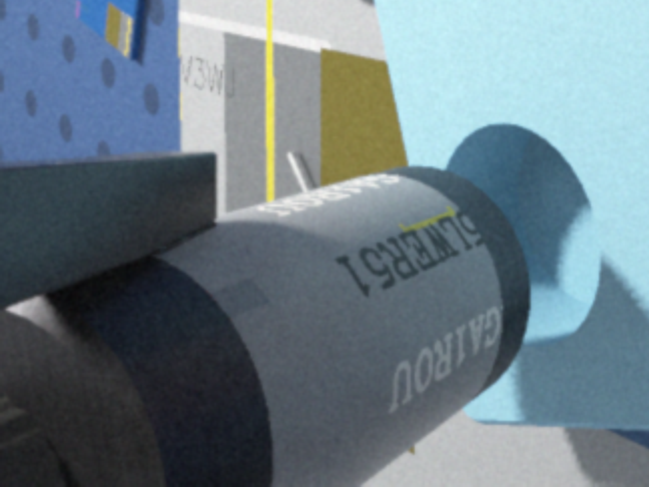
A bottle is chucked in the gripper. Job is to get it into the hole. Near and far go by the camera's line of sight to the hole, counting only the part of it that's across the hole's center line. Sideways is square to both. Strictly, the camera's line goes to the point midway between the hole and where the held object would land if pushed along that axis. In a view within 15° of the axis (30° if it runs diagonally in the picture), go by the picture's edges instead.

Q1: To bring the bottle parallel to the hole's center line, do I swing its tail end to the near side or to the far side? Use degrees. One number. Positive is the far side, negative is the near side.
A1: 18

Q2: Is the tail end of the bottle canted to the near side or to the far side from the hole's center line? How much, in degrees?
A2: near side, 18 degrees
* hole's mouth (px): (513, 234)
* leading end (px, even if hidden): (428, 282)
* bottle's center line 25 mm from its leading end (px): (346, 322)
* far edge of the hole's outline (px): (445, 260)
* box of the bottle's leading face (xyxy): [338, 174, 524, 391]
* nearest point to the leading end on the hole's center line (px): (425, 266)
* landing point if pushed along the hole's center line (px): (516, 249)
